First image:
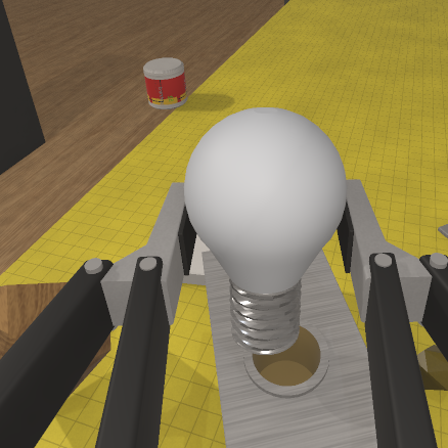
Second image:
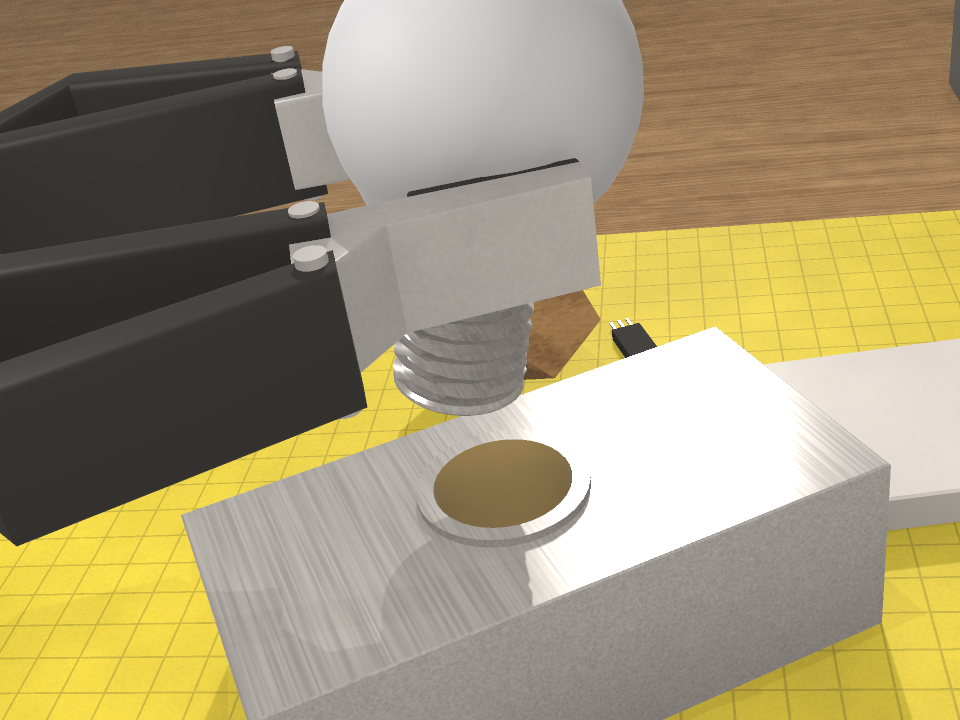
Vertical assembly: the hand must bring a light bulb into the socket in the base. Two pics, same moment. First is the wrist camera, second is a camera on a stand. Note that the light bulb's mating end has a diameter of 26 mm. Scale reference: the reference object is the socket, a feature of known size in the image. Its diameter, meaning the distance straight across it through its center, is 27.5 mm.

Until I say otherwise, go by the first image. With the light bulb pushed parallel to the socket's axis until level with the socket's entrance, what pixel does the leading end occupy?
x=266, y=363
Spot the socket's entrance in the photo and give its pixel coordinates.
x=286, y=352
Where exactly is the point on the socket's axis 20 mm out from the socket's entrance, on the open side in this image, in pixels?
x=286, y=319
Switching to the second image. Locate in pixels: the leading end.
x=458, y=381
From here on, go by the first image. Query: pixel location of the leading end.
x=265, y=330
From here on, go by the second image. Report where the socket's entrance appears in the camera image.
x=502, y=481
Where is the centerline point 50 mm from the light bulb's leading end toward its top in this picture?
x=478, y=134
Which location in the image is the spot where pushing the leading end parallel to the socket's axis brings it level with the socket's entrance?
x=472, y=463
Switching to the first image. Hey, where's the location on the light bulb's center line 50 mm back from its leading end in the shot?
x=265, y=208
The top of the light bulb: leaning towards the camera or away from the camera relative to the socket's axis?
away
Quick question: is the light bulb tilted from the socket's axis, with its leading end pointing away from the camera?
no
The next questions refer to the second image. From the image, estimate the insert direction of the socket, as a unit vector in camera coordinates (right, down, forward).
[0.14, 0.84, 0.53]
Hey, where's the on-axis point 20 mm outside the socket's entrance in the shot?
x=489, y=397
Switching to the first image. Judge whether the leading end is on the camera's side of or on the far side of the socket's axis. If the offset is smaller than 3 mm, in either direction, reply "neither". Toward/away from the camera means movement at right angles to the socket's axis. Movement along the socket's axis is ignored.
camera's side
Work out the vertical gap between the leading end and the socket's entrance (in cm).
1.98 cm
